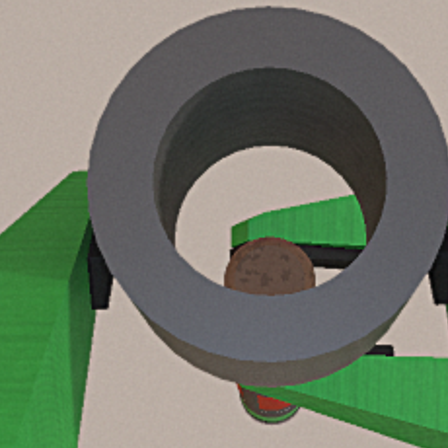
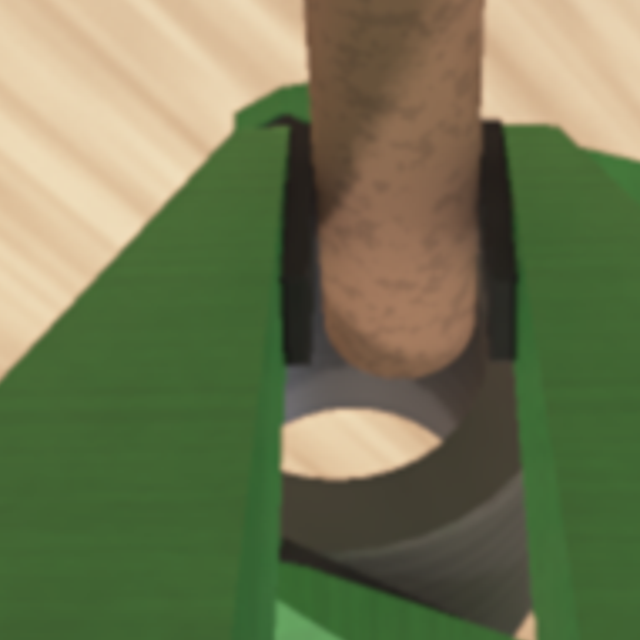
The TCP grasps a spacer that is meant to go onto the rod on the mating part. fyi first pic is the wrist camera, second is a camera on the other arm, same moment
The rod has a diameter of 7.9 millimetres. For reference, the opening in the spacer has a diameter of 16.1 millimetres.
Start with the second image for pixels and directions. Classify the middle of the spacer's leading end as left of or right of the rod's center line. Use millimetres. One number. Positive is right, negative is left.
-3
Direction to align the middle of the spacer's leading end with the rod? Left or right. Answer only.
Right
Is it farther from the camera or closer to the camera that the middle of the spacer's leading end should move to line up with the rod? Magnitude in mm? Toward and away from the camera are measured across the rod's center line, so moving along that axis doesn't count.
0 mm
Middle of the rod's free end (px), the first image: (269, 280)
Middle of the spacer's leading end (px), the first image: (270, 238)
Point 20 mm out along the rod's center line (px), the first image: (268, 236)
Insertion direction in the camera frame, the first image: [-0.03, 0.19, 0.98]
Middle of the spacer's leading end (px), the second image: (339, 345)
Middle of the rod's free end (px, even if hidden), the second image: (399, 323)
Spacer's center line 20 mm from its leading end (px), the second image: (349, 510)
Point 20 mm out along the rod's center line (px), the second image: (402, 493)
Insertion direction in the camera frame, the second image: [0.02, -0.55, -0.84]
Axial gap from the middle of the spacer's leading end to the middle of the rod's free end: 2 mm
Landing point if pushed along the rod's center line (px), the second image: (338, 326)
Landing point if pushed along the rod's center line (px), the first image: (270, 242)
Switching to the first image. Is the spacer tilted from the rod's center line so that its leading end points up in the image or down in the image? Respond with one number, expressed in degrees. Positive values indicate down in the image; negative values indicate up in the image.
0
